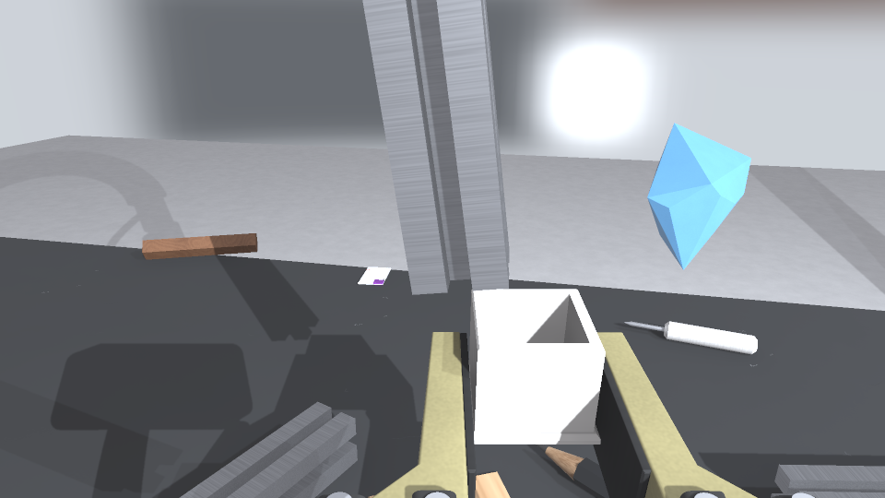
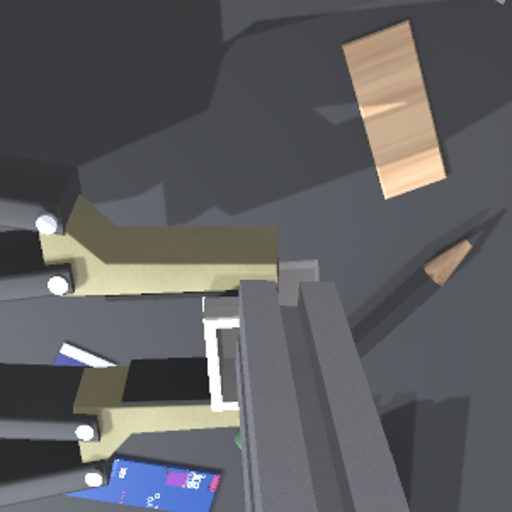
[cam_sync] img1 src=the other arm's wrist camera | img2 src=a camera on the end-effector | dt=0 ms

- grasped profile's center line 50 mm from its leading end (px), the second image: [304, 432]
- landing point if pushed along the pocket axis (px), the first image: [462, 304]
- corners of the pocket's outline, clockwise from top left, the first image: [482, 293], [569, 293], [589, 343], [489, 342]

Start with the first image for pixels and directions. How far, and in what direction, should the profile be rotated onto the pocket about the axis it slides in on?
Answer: 6 degrees counterclockwise

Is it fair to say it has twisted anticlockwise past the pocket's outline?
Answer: No
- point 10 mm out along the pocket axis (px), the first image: [535, 275]
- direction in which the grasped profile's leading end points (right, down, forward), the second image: [0.00, -0.47, 0.89]
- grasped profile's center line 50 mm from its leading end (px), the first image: [432, 31]
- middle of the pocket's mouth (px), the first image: [532, 316]

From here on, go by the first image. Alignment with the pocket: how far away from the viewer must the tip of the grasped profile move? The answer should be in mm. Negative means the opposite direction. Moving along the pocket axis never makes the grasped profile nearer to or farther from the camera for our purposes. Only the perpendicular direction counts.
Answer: -3.4

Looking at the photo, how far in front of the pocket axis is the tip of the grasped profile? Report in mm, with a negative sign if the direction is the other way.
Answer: -3.4
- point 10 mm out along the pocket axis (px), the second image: [263, 387]
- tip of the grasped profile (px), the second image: [284, 324]
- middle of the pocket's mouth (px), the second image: [262, 364]

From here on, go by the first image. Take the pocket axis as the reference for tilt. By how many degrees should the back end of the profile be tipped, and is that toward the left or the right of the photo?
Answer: 8°, toward the right.

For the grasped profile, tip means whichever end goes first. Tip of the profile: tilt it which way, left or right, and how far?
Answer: 8° to the left

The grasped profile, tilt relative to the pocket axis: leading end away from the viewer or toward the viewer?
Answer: toward

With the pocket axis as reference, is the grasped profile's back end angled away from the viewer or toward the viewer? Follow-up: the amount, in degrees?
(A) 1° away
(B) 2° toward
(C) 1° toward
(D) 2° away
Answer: D
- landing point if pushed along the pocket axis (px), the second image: [282, 305]
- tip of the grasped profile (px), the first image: [463, 270]
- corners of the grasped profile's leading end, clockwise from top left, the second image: [239, 279], [334, 282], [326, 368], [235, 365]
